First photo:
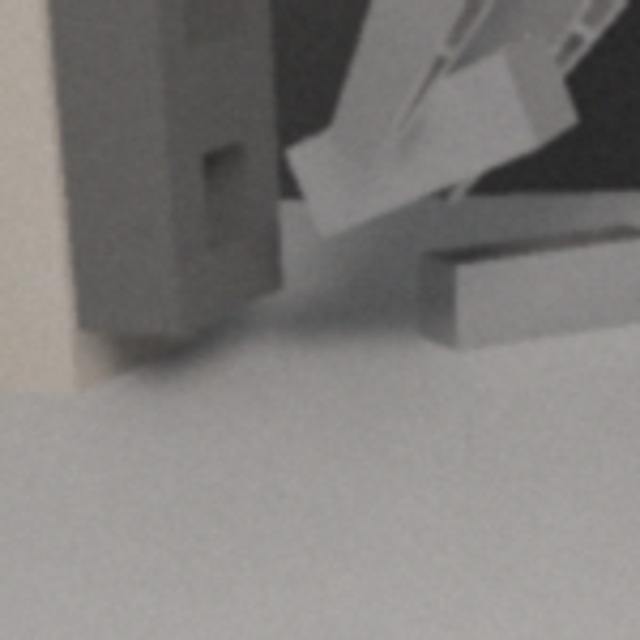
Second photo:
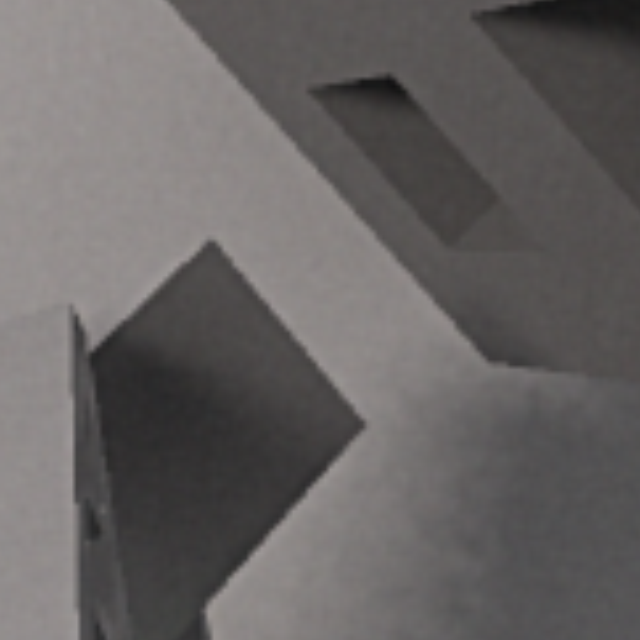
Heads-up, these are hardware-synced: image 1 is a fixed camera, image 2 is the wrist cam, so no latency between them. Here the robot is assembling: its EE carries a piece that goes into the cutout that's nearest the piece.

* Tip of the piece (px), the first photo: (325, 182)
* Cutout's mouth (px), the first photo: (226, 195)
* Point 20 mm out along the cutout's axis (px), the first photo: (316, 197)
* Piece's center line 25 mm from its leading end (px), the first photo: (429, 136)
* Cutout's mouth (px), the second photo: (422, 167)
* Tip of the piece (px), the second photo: (229, 363)
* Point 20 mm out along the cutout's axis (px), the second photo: (249, 345)
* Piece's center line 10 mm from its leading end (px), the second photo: (146, 447)
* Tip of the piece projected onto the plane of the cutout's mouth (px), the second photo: (428, 156)
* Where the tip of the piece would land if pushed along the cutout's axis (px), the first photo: (223, 181)

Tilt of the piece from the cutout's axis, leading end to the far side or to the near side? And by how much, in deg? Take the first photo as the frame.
10 degrees to the far side

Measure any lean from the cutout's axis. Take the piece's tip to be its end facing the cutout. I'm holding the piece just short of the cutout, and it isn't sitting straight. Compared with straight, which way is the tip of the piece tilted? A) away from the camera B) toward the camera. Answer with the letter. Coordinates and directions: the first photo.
A

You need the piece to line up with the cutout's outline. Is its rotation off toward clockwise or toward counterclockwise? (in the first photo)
It's off toward counterclockwise.

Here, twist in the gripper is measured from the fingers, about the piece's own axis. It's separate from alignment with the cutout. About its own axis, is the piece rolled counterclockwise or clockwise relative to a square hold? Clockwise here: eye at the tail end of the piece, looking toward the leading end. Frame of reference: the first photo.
Counterclockwise

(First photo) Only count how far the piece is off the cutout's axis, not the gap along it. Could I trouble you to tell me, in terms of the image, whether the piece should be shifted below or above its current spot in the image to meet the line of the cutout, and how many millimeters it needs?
Below, 2.7 mm

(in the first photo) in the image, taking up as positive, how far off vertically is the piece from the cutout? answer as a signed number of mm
+2.7 mm

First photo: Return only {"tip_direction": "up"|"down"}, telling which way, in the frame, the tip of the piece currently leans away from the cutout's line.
{"tip_direction": "down"}

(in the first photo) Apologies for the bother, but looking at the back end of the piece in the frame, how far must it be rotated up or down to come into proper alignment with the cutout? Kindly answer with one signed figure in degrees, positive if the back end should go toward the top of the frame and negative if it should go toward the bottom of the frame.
-20°

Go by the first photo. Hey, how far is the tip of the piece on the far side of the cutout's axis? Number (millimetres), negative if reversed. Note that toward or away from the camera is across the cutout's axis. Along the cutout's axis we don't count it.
-1.5

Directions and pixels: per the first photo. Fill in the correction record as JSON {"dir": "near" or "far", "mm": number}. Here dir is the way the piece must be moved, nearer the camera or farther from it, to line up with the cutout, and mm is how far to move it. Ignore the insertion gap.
{"dir": "far", "mm": 1.5}
